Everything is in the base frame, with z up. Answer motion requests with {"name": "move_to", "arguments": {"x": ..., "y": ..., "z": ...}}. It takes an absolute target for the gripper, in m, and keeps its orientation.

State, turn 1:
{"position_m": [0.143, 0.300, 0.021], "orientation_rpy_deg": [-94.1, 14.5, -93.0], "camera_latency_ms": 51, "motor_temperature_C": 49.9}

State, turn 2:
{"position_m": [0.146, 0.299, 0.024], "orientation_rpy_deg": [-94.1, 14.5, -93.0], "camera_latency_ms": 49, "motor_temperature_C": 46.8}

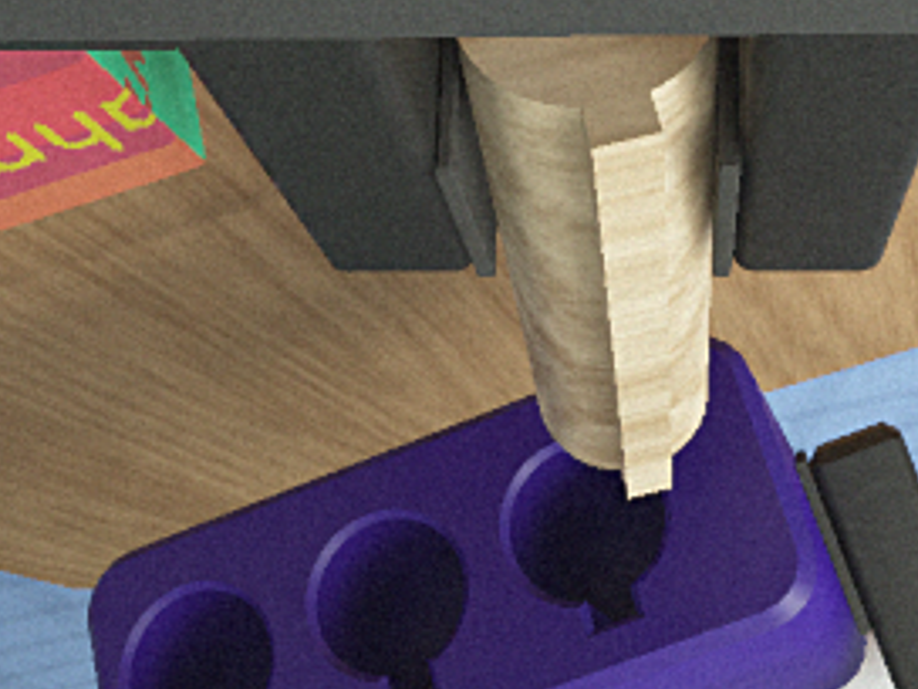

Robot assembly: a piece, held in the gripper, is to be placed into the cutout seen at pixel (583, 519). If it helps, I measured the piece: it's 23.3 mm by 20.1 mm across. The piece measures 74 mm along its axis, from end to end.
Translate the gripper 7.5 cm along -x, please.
{"name": "move_to", "arguments": {"x": 0.071, "y": 0.299, "z": 0.024}}
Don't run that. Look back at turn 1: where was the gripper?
[0.143, 0.300, 0.021]
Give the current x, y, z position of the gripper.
[0.146, 0.299, 0.024]
